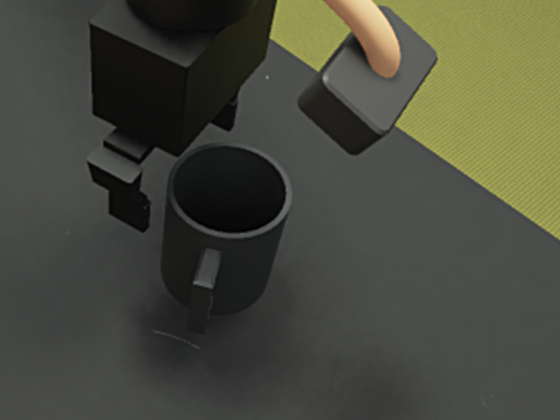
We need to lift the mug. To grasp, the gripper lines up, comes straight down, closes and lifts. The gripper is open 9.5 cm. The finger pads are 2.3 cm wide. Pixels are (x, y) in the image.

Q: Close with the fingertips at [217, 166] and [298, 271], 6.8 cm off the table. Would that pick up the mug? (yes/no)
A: no
